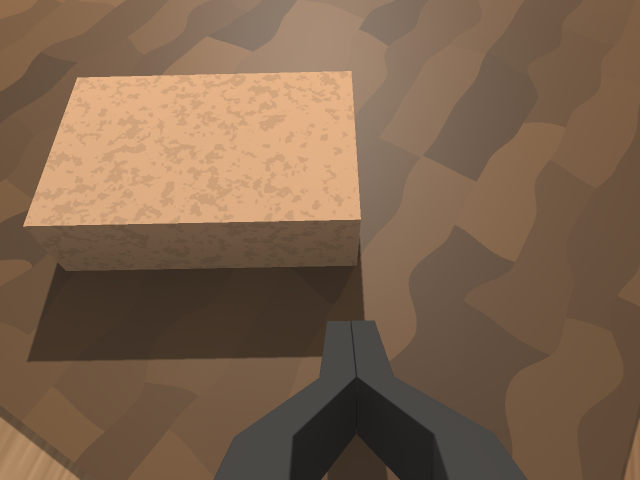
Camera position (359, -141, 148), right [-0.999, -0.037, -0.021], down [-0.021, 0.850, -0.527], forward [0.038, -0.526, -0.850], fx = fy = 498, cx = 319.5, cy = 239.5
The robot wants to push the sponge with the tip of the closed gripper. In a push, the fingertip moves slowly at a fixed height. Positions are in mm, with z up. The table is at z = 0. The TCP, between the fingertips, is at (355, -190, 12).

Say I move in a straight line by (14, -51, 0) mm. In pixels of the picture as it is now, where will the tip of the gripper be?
(308, 201)

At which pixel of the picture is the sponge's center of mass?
(212, 168)

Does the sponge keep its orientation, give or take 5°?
No.
